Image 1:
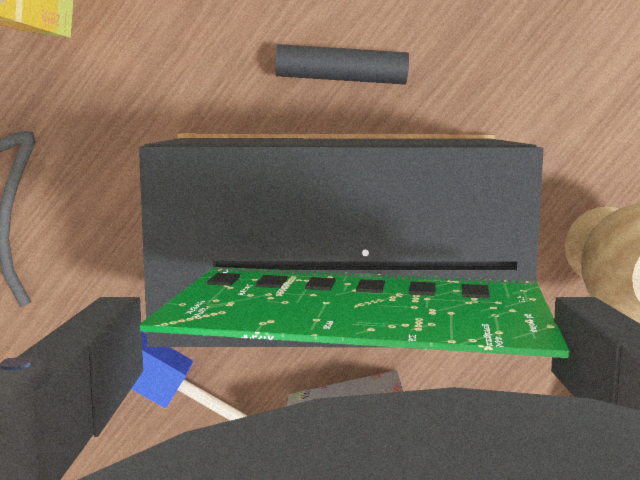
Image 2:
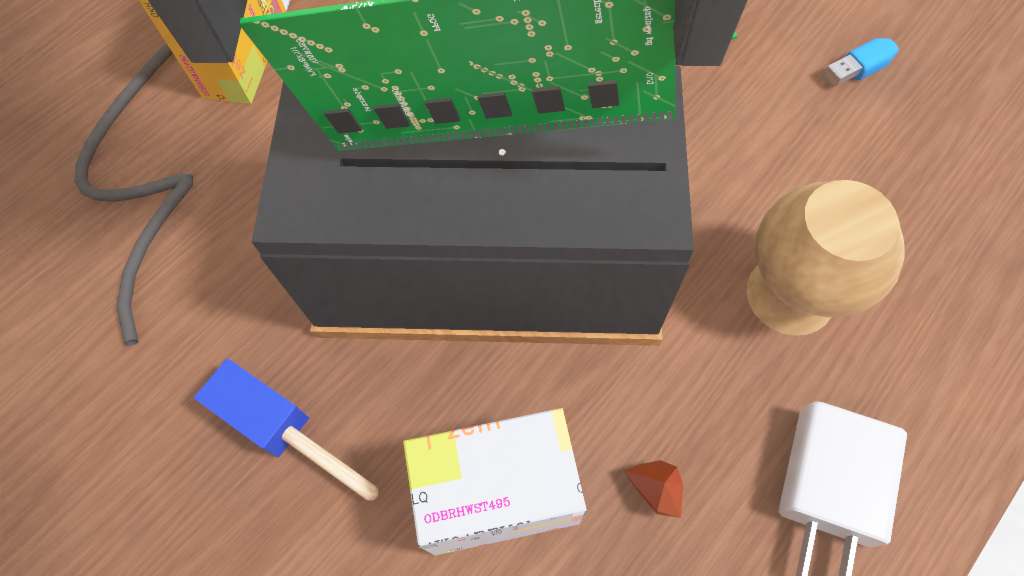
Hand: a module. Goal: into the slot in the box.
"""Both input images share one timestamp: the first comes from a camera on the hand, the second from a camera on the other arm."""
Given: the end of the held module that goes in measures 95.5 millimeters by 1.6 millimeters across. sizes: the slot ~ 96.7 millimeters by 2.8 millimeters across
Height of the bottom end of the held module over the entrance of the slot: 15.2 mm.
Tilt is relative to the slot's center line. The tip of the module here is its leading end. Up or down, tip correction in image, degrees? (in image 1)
Down 2°

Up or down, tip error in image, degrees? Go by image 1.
Up 2°

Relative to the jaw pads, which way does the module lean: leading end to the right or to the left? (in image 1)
right

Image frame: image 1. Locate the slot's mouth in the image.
(365, 265)

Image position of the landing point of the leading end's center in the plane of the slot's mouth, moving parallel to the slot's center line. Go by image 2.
(501, 164)

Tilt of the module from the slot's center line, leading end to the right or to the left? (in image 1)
right

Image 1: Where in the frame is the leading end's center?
(368, 276)

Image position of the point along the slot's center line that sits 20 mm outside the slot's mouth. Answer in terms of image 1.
(369, 280)

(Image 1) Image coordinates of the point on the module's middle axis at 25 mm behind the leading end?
(357, 301)

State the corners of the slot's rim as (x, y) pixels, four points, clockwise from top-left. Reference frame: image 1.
(217, 261), (513, 261), (512, 270), (217, 269)

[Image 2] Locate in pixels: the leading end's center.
(499, 133)

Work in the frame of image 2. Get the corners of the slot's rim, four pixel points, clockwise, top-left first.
(345, 158), (661, 162), (661, 170), (343, 166)

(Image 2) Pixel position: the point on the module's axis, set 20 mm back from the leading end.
(481, 89)

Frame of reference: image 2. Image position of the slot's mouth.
(501, 164)

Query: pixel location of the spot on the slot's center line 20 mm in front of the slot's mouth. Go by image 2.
(498, 123)

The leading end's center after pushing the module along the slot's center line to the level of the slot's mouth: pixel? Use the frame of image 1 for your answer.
(365, 264)

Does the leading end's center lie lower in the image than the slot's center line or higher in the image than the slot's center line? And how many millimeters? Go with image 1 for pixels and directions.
0 mm

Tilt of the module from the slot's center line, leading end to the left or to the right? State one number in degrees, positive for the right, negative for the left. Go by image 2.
10

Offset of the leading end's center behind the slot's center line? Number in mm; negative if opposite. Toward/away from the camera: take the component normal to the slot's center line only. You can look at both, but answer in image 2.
0
